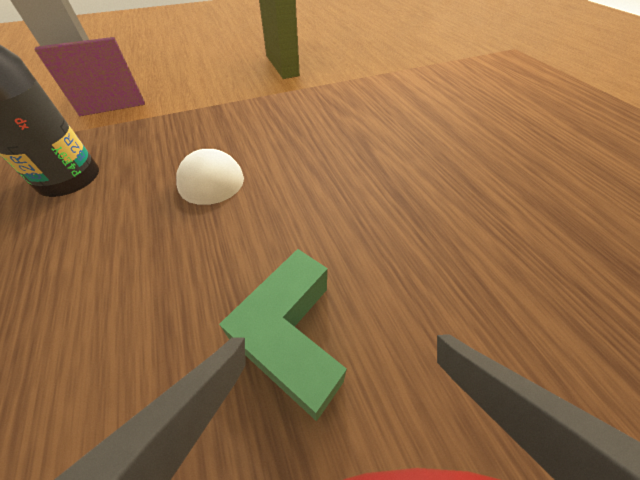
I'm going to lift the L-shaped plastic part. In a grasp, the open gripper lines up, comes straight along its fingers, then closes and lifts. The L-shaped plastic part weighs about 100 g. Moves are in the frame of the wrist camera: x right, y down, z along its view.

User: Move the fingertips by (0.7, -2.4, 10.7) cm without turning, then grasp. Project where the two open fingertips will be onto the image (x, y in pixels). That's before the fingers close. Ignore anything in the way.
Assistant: (286, 273) and (394, 272)

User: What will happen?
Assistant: A finger hits the L-shaped plastic part on the way in.

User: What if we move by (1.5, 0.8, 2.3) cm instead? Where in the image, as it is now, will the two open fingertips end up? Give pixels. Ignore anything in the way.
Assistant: (283, 350) and (447, 348)

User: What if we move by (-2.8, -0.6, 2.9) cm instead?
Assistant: (208, 322) and (367, 320)

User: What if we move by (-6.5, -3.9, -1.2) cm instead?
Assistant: (85, 269) and (295, 267)

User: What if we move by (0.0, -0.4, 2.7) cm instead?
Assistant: (257, 326) and (418, 324)
